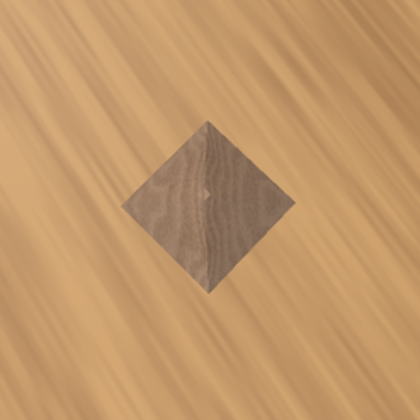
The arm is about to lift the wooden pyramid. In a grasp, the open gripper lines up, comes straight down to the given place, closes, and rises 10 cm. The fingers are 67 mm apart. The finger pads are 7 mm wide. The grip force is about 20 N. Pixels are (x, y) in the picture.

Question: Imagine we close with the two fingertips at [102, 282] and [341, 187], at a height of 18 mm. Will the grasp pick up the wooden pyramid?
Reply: No.
